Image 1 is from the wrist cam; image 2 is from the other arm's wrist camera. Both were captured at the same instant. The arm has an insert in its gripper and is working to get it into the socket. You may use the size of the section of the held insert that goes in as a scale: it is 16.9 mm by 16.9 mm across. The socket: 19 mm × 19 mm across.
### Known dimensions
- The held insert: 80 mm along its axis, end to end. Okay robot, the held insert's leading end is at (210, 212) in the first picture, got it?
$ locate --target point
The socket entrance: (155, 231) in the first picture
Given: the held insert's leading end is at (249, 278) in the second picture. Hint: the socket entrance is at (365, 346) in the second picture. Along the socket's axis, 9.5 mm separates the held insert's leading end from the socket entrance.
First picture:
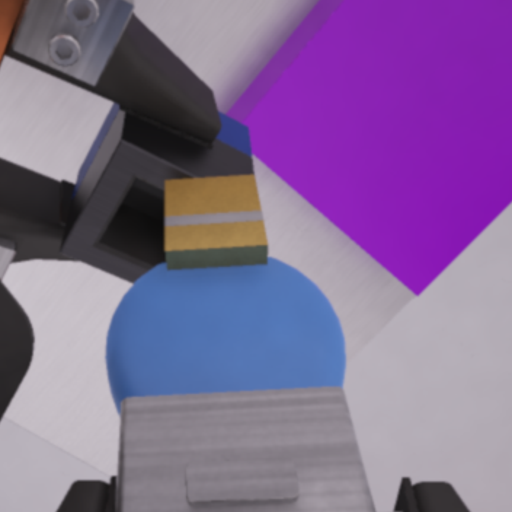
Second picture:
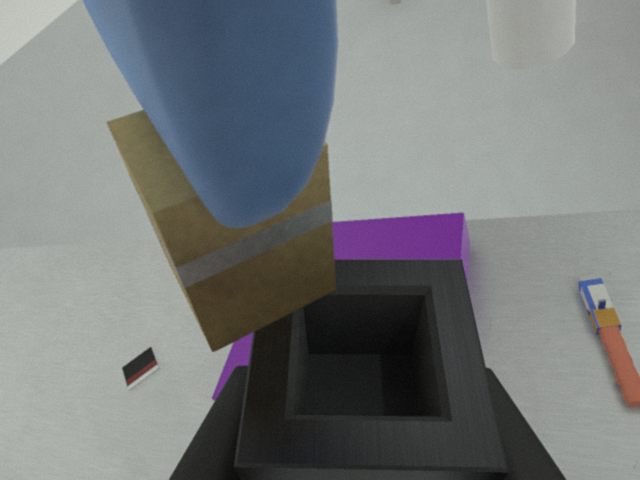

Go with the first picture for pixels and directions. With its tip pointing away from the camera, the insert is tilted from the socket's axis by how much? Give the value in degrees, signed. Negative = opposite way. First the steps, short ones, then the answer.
If it were straight, the insert would be seen about 34° from end-on
It's seen about 34° from end-on
Its back end leans 34 - 34 = 0°
=> 0
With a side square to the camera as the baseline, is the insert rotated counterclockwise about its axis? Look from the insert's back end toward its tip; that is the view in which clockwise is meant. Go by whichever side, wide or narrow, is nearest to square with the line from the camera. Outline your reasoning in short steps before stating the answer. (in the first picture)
Across its tip, its midline runs from (170, 215) to (251, 210)
Square to the camera, that would run from (170, 217) to (251, 208)
So it's rolled about 3° clockwise
=> no
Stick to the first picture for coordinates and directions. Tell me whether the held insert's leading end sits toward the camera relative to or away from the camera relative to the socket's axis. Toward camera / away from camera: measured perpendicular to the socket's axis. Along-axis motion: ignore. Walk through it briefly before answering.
The first picture: tip at (210, 212), socket at (155, 231)
The second picture: tip at (249, 278), socket at (365, 346)
Let g be the gap along the axis, d the offset away from the first picture's camera, and s the offset to the right in the first picture
s ≈ 11.4 mm
In the first picture it looks -4.4 mm out along the axis: 0.58 g + 0.81 d - 0.05 s = -4.4
In the second picture it looks -15.9 mm across the axis (right is positive): 0.84 d - 0.54 s = -15.9
Solving: g = 9.6 mm, d = -11.6 mm
=> toward
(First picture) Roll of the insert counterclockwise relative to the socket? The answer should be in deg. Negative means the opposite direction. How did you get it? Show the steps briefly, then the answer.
Across its tip, its midline runs from (170, 215) to (251, 210)
Matched to the socket, that would run from (175, 196) to (245, 228)
So it's rolled about 32° counterclockwise
=> +32
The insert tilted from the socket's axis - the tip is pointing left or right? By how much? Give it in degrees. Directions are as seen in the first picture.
left, 2°
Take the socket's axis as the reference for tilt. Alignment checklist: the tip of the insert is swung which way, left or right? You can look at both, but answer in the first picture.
left
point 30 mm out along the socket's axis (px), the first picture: (148, 326)
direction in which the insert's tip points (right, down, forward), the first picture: [-0.01, -0.66, 0.75]
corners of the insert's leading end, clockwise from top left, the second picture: (173, 265), (276, 220), (332, 292), (215, 351)
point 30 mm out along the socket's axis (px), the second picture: (374, 183)
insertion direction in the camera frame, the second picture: [0.04, 0.67, 0.74]
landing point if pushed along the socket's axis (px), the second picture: (259, 317)
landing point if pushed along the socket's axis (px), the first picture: (210, 186)
